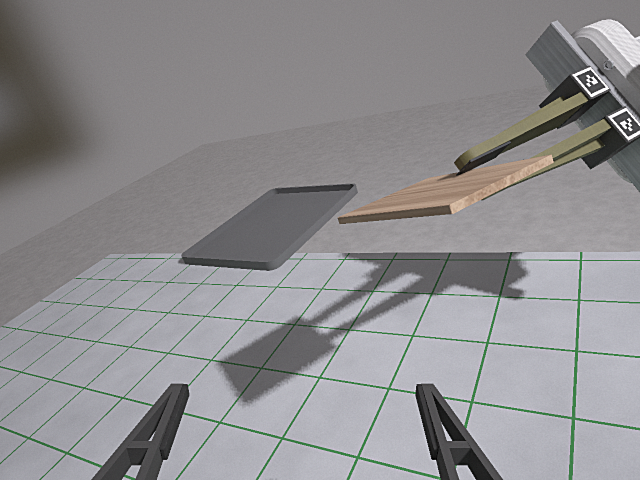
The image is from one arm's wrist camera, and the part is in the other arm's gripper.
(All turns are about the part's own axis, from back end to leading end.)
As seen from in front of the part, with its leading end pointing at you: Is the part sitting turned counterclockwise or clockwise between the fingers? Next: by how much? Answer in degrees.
Clockwise, 26 deg

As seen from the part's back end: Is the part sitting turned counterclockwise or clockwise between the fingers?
Counterclockwise

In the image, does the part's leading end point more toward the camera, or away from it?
Toward
